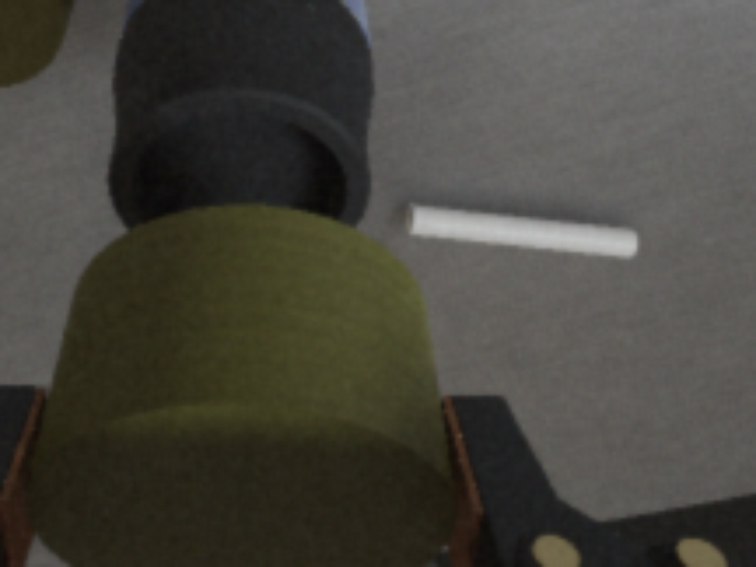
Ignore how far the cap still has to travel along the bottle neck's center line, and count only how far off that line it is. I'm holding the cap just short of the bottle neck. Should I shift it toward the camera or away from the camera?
I should shift it away from the camera.

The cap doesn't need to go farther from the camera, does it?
Yes, it does.

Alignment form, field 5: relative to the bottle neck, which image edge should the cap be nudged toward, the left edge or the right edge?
Left edge

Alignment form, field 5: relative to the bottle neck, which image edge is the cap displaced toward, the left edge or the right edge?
Right edge
